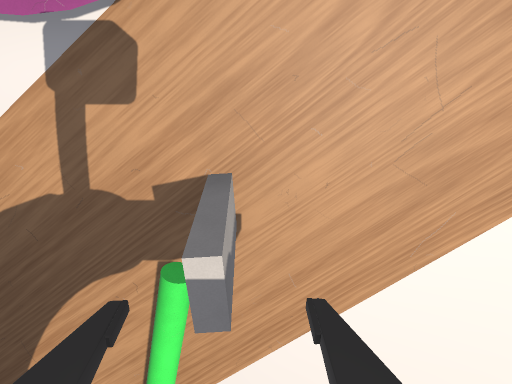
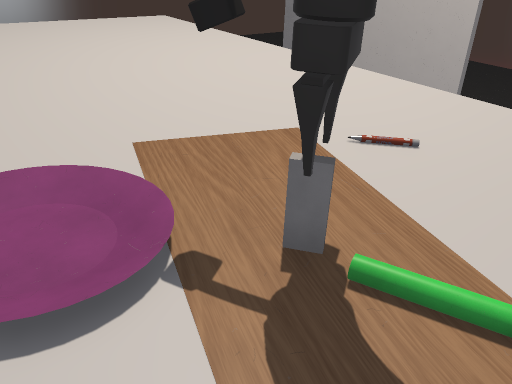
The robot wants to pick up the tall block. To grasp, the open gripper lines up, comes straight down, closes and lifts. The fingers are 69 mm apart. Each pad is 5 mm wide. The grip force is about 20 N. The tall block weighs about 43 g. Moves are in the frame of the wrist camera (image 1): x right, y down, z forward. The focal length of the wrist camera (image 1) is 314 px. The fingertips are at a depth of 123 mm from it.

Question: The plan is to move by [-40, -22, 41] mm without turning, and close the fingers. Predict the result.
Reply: A finger hits the tall block on the way in.

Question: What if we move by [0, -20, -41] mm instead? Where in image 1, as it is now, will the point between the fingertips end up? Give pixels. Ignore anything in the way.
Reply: [199, 283]

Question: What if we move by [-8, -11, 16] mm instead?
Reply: [205, 265]

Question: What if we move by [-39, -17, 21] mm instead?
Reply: [138, 250]

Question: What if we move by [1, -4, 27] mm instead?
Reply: [227, 274]

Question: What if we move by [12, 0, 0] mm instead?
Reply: [250, 303]

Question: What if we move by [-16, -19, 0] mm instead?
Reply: [178, 256]

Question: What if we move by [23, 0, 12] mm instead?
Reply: [276, 293]
